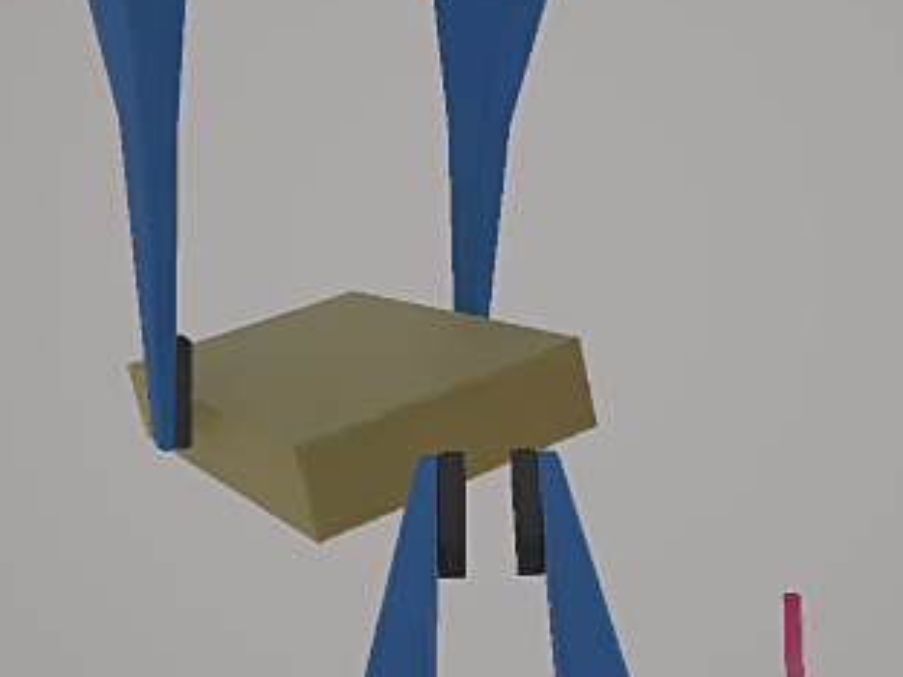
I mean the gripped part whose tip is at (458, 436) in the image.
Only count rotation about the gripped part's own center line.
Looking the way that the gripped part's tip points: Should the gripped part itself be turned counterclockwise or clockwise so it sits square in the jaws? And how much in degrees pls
15 degrees counterclockwise
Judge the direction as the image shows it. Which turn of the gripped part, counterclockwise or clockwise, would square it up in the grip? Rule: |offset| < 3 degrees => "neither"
clockwise
